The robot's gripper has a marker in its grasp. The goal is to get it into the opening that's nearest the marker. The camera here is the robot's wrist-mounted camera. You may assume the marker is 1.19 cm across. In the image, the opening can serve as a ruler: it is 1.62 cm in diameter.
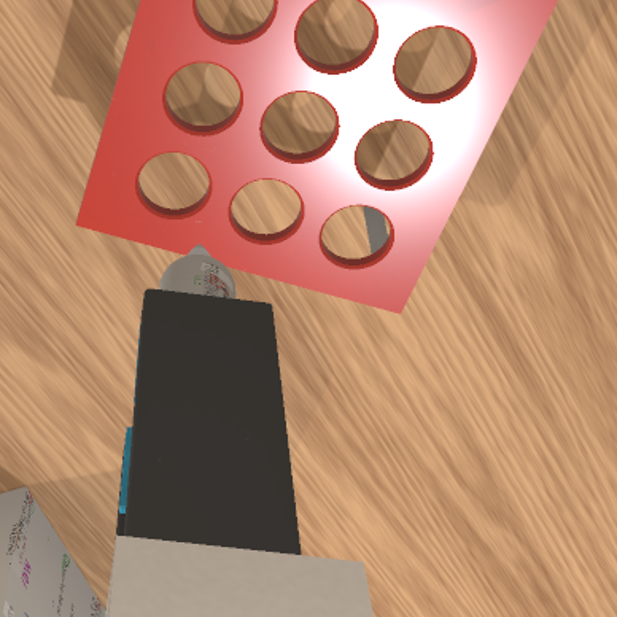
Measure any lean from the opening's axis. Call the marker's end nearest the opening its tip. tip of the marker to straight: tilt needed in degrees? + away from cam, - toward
-17°
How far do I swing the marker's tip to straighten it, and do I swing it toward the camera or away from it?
17°, toward the camera
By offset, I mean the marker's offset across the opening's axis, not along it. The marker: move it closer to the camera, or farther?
Farther
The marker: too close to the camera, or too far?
Too close
